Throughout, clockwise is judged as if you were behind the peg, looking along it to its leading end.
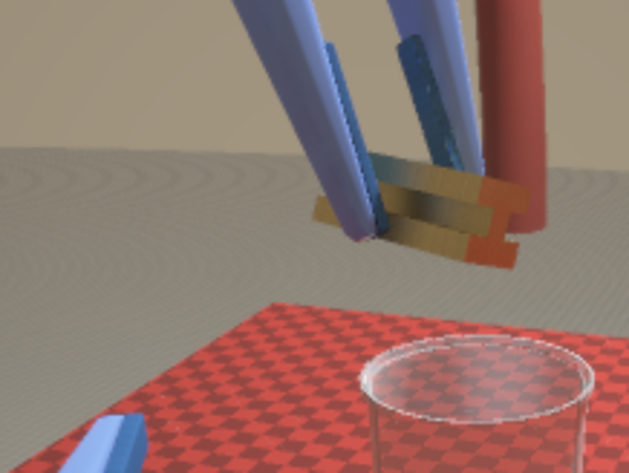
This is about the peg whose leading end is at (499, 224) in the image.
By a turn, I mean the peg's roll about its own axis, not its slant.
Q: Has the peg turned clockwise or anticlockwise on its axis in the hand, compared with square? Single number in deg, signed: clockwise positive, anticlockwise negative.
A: -18
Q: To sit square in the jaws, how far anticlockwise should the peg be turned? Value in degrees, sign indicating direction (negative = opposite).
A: -18
